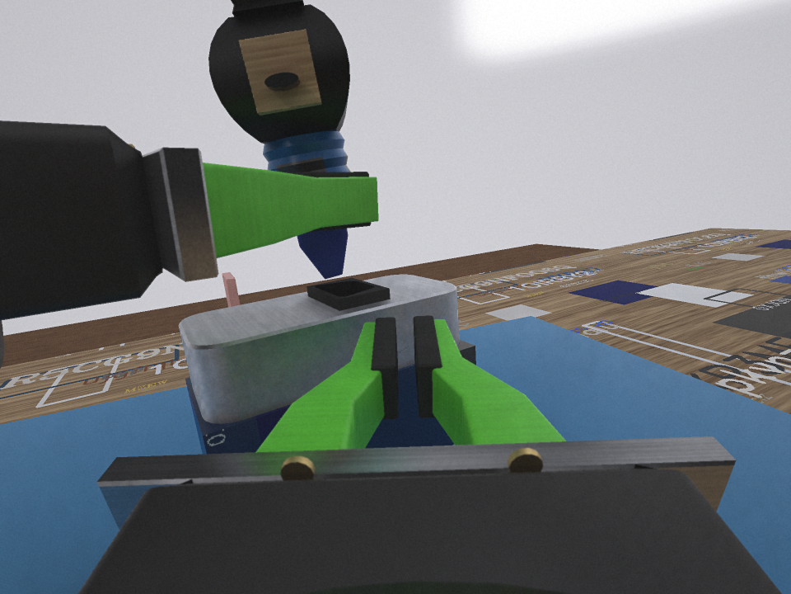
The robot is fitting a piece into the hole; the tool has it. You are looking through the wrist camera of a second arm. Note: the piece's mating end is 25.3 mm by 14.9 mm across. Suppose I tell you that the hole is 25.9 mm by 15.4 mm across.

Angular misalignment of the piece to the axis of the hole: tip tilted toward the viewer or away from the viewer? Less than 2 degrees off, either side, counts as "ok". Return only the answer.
Away

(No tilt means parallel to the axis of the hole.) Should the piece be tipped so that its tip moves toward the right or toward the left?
Its tip should move toward the left.

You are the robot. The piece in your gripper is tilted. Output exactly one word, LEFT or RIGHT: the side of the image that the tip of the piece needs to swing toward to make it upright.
LEFT

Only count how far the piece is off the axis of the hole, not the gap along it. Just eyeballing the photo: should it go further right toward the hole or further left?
It should go further right.

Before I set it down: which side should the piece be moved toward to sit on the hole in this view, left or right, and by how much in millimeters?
Right, 3.6 millimeters

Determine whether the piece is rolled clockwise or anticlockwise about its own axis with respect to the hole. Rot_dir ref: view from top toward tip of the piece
Clockwise

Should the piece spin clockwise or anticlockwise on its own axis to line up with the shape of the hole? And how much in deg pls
Anticlockwise, 24 degrees

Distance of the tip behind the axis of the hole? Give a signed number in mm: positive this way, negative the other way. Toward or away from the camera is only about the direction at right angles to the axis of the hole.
-8.4

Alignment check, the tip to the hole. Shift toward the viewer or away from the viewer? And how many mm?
Away, 8.4 mm

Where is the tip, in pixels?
[333, 273]

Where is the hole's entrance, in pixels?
[345, 287]

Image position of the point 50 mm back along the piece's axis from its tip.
[296, 112]

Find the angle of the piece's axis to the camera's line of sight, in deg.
77 degrees

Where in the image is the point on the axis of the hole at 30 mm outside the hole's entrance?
[335, 201]

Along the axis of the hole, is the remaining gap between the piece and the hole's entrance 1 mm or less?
No

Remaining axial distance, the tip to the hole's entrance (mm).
6.8 mm

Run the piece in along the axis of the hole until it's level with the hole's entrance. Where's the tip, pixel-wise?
[336, 293]

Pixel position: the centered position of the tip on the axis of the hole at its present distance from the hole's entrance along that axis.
[343, 268]

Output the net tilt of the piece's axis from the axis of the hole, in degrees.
6 degrees
